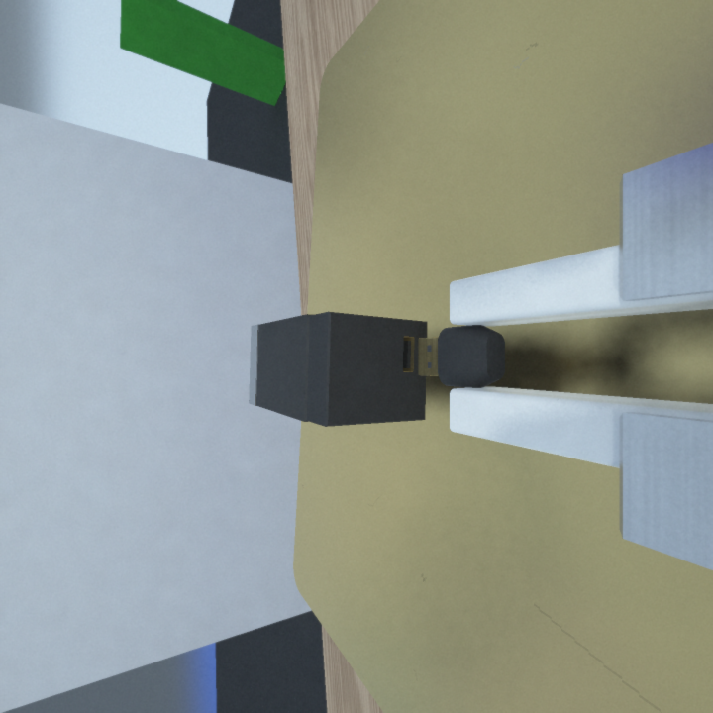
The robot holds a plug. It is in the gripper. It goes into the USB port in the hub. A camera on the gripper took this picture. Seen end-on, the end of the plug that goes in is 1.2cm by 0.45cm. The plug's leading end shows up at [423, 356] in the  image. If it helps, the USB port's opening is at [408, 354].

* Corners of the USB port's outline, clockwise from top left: [403, 336], [414, 336], [413, 372], [402, 372]
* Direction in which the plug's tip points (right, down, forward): [-0.49, 0.01, 0.87]
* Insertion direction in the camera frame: [-0.52, 0.00, 0.85]
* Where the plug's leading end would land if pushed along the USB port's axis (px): [409, 356]
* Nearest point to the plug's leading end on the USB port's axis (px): [423, 354]
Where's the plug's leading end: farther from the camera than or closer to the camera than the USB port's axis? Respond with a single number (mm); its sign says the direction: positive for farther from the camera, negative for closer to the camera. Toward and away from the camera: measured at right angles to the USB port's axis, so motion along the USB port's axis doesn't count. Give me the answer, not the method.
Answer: 0
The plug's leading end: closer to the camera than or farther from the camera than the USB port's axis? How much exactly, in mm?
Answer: 0 mm
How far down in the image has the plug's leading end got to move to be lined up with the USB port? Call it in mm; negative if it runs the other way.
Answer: -1
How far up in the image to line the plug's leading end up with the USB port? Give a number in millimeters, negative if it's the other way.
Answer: 1
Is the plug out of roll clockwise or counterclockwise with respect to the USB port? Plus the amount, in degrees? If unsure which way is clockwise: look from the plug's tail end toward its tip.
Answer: Counterclockwise, 2°
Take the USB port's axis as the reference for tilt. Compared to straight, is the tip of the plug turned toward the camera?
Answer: No
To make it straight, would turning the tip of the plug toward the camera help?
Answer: Yes
